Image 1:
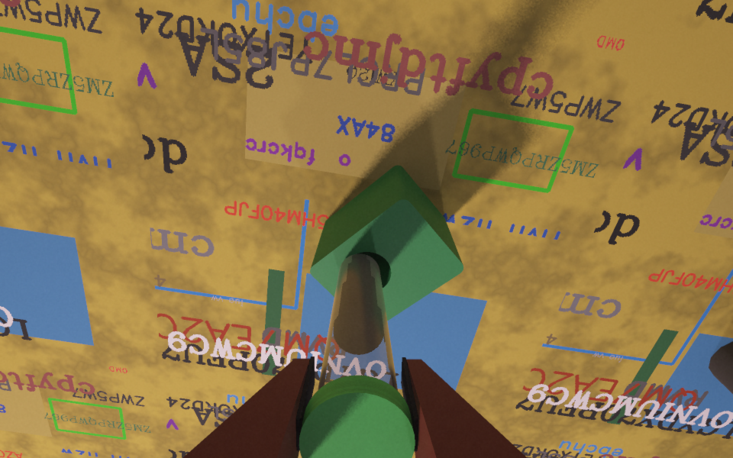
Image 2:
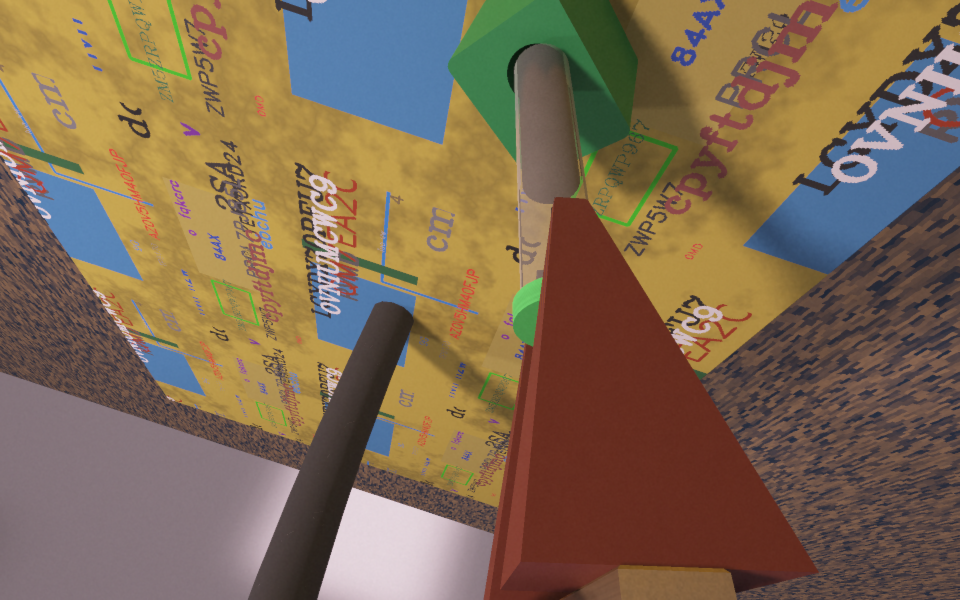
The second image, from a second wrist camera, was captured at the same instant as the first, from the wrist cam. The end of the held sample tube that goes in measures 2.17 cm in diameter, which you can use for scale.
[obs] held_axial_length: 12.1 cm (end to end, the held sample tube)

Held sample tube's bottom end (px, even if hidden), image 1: [359, 272]
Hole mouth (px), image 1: [367, 272]
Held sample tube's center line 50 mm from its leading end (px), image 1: [358, 312]
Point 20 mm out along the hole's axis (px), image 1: [366, 294]
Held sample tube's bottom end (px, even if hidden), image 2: [541, 69]
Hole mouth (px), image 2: [537, 75]
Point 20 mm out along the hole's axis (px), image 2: [528, 101]
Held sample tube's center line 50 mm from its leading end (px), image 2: [548, 149]
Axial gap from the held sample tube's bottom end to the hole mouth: 2 mm
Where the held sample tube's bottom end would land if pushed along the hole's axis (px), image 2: [542, 66]
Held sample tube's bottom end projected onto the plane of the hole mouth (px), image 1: [359, 270]
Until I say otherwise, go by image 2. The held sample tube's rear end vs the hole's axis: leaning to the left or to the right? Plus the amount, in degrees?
Right, 13.2°
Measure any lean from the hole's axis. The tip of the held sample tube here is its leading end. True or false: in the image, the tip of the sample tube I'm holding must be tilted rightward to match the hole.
True
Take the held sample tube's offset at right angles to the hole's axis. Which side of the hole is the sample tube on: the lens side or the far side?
the lens side
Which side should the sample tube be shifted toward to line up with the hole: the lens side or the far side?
the far side
